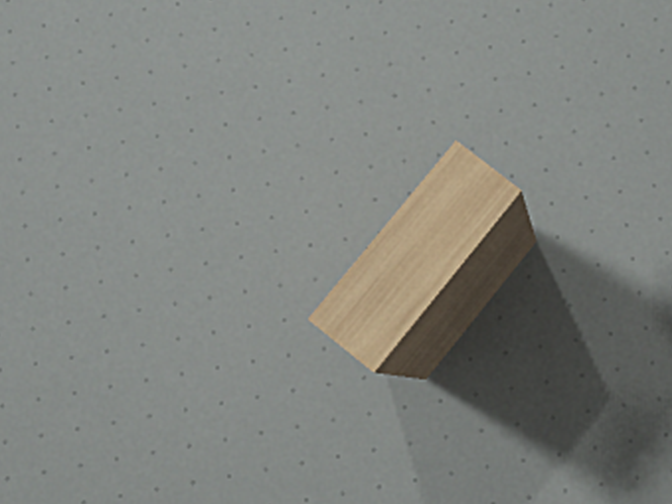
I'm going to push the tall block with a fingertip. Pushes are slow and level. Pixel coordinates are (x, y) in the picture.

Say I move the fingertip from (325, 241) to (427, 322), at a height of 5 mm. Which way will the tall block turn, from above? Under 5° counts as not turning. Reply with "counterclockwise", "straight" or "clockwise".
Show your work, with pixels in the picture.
In the picture, it goes mostly right.
The center of mass is at (439, 274). Projected to the push's height, it's at (454, 287).
The push's line passes below the center of mass.
Pushing right, below the center of mass, turns it counterclockwise.
Answer: counterclockwise
